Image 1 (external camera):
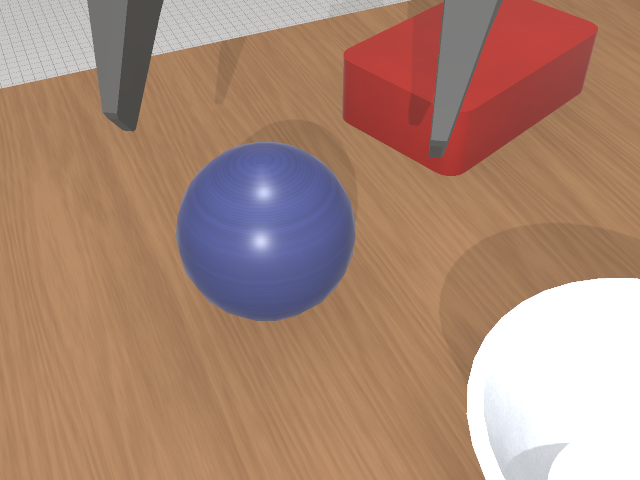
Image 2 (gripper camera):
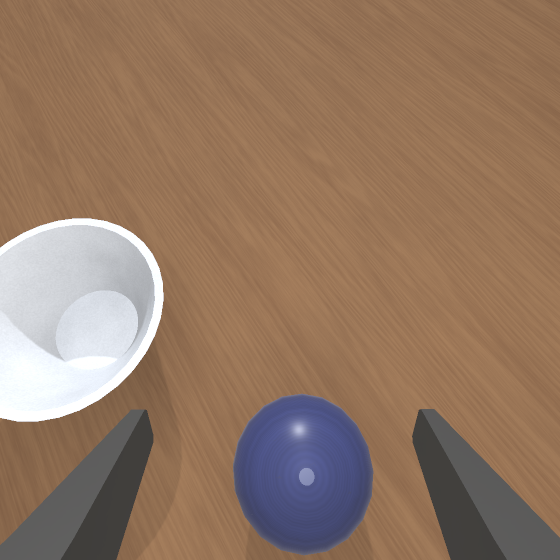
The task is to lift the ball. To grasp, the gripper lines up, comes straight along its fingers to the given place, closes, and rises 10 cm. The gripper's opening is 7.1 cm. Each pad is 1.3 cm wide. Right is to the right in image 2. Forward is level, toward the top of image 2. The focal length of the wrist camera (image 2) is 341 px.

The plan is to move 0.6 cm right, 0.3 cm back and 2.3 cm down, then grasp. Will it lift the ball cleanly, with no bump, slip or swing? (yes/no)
no

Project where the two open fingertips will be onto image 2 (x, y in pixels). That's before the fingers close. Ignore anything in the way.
(192, 433) and (410, 433)

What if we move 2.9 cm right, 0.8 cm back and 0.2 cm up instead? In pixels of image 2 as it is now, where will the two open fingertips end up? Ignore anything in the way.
(255, 459) and (538, 459)

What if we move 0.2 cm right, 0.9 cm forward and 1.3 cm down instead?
(173, 392) and (401, 391)

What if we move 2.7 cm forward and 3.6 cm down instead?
(192, 348) and (372, 348)

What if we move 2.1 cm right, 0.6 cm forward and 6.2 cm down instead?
(248, 408) and (409, 408)

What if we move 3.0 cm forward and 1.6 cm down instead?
(179, 329) and (385, 329)
